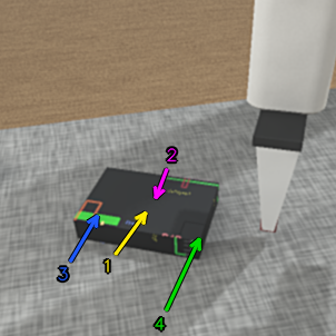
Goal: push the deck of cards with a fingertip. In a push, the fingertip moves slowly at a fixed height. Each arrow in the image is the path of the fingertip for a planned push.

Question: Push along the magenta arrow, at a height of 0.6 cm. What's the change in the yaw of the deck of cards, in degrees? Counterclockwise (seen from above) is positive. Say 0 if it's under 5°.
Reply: 0

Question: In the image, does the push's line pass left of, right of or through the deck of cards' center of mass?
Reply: Through it

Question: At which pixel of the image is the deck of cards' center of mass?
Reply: (149, 210)

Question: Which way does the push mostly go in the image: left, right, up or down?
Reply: down

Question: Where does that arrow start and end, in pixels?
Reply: From (166, 169) to (156, 197)
